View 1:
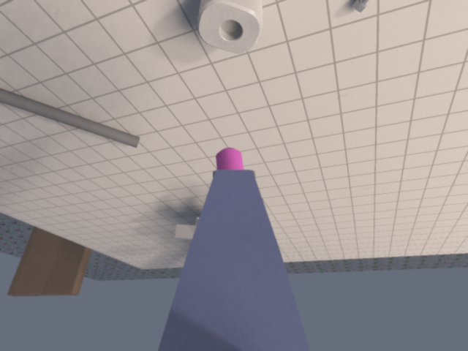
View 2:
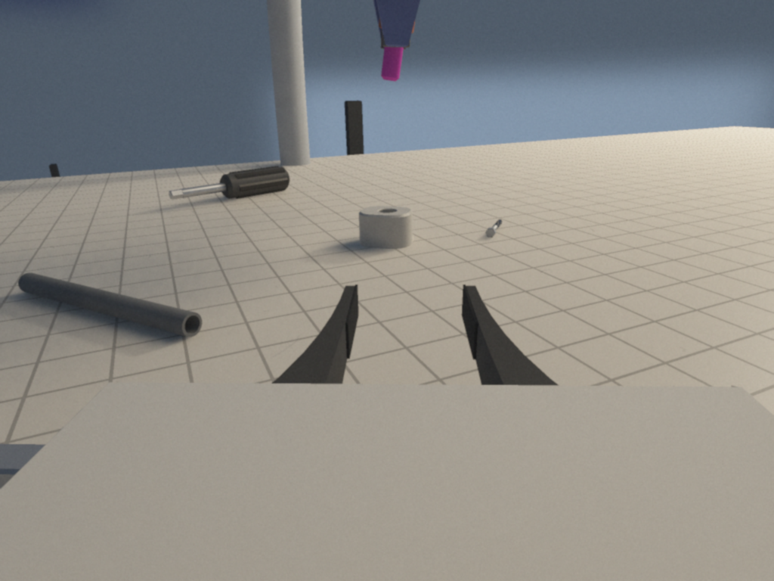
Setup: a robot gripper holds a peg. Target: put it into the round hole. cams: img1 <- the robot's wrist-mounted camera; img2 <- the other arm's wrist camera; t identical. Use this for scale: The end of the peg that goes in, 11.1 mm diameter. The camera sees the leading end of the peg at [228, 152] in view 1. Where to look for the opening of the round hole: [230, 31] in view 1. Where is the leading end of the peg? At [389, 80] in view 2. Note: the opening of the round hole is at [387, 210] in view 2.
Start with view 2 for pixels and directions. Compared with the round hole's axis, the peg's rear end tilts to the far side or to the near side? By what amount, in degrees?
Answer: 1 degree to the near side
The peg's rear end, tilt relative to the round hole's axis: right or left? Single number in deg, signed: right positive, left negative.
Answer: +9
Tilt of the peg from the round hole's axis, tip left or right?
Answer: left
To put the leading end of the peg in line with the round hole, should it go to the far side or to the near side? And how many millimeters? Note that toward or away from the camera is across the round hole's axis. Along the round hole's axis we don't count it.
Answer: 2.1 mm to the far side
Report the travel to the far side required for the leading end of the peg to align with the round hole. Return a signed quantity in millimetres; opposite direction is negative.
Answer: +2.1
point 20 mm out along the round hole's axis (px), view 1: [228, 55]
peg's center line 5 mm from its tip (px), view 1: [229, 162]
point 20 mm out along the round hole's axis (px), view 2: [386, 180]
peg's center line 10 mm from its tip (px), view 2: [391, 62]
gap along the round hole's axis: 79.6 mm
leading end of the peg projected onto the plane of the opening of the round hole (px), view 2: [391, 211]
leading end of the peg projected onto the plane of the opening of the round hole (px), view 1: [236, 34]
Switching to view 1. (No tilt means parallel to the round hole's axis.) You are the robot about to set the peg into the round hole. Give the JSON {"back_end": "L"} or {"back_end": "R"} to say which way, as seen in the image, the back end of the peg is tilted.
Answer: {"back_end": "R"}
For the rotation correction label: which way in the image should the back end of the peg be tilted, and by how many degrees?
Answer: Left, 9°
